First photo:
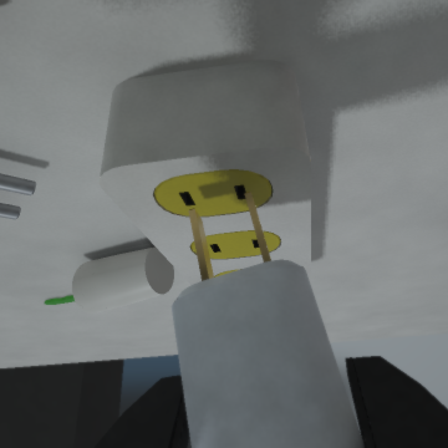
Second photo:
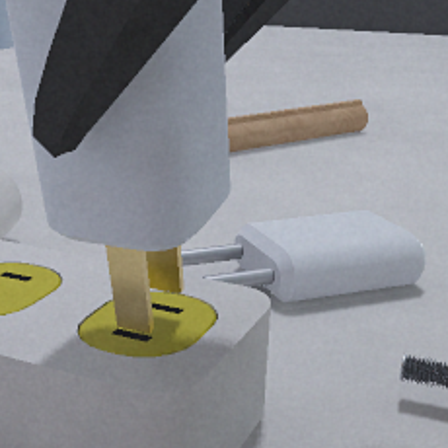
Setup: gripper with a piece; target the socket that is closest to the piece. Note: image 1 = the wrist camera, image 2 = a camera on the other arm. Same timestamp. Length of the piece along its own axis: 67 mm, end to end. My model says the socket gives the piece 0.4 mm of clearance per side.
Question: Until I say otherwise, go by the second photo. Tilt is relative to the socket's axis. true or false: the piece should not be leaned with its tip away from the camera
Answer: true

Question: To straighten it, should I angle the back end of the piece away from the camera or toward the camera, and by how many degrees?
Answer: Away from the camera, 9 degrees

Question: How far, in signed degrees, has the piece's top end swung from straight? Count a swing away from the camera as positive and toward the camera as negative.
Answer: -9°

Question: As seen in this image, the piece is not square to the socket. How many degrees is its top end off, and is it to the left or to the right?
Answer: 5 degrees, to the left

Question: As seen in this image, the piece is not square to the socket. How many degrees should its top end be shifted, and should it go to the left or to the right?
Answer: 5 degrees, to the right

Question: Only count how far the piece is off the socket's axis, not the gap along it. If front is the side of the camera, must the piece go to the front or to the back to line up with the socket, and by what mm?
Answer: To the back, 2.7 mm.

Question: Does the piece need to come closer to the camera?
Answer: No.
